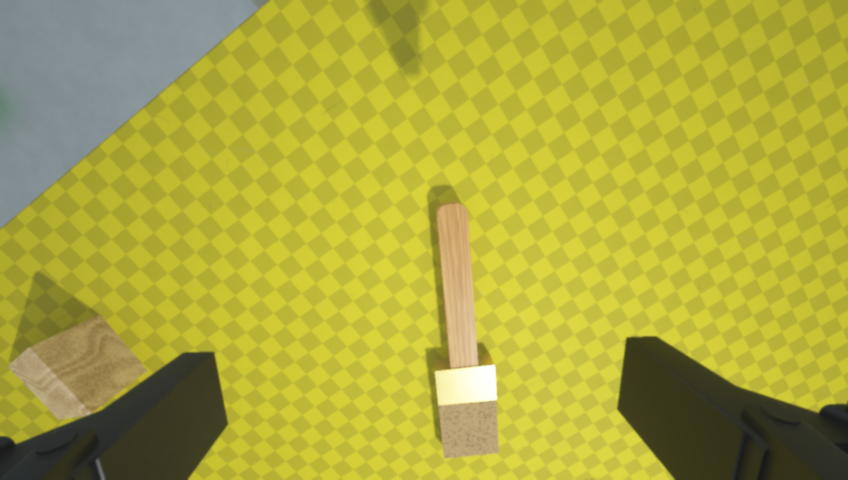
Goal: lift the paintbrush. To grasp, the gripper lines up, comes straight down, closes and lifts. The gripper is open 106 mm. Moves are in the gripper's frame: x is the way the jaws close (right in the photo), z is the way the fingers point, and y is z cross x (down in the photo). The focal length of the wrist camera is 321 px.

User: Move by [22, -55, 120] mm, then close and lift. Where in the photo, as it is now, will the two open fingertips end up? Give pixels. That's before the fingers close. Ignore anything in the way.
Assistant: [364, 168] and [542, 163]

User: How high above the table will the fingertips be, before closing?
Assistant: 3 mm

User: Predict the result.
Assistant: The fingers miss it, and close on air.
